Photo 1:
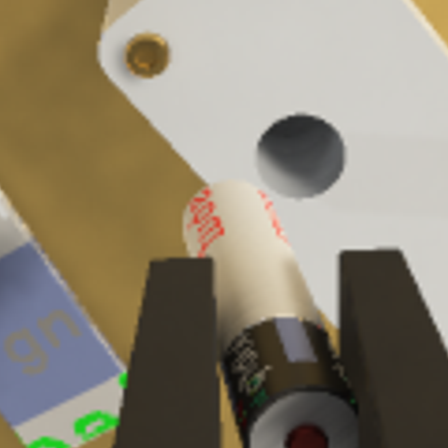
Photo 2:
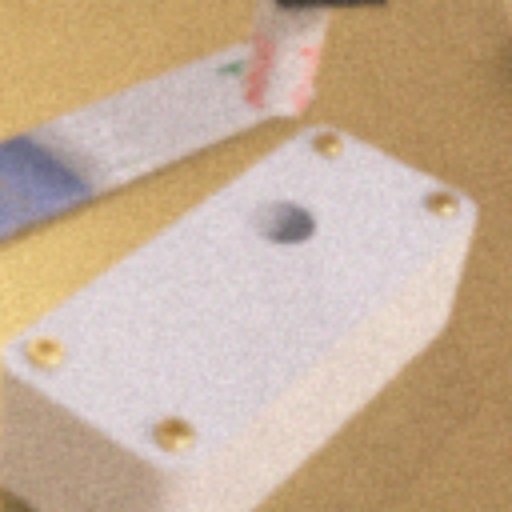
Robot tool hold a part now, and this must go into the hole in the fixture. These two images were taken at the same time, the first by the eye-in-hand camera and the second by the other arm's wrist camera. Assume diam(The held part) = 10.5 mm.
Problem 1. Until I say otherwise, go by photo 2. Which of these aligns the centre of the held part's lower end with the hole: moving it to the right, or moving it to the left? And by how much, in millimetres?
4.5 mm right
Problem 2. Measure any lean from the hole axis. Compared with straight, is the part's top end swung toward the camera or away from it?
The top end is swung toward the camera.
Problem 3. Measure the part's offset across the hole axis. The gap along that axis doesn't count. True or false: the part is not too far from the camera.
False
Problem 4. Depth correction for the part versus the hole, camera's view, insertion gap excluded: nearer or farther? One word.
nearer
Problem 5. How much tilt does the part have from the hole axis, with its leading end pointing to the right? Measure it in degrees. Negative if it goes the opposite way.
-2
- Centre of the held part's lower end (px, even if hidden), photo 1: [228, 221]
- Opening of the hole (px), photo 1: [300, 157]
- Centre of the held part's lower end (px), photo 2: [273, 95]
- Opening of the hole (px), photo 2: [280, 221]
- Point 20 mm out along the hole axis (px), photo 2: [300, 113]
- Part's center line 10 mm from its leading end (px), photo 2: [284, 44]
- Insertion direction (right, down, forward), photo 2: [-0.07, 0.77, 0.64]
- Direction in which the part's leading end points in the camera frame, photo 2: [-0.09, 0.68, 0.72]
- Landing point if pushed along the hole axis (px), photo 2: [257, 185]
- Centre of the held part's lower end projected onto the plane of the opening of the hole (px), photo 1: [224, 165]
